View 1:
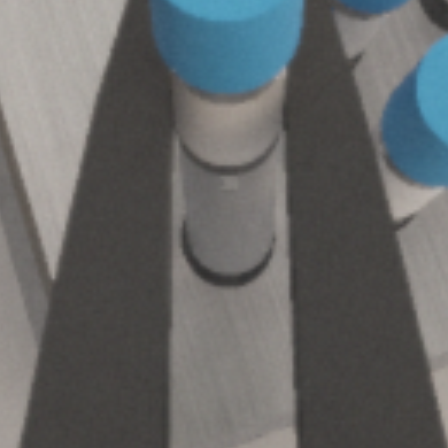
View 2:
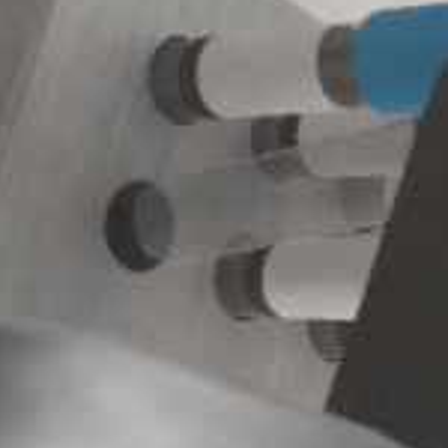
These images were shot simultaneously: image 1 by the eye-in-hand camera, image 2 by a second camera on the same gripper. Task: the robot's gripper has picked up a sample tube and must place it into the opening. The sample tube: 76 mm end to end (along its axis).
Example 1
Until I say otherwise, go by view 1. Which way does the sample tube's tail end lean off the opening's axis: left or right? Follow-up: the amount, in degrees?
7.3° left
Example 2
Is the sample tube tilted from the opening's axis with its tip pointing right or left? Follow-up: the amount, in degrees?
7.3° right
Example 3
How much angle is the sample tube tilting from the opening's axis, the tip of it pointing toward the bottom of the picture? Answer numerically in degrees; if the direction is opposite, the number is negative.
4.3
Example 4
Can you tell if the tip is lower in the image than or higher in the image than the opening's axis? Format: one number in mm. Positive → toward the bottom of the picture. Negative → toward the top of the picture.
0
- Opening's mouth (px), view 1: [228, 238]
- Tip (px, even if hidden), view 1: [230, 232]
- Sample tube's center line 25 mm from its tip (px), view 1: [229, 164]
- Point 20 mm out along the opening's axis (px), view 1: [254, 203]
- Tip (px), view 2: [164, 223]
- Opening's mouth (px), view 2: [140, 226]
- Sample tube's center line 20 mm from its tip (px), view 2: [304, 191]
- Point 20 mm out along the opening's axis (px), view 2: [286, 223]
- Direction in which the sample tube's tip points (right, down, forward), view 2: [-0.81, 0.18, 0.56]
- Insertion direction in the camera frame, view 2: [-0.85, 0.04, 0.53]
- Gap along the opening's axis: 4 mm
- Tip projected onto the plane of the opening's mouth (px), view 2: [139, 224]
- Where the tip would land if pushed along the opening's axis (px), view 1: [225, 238]
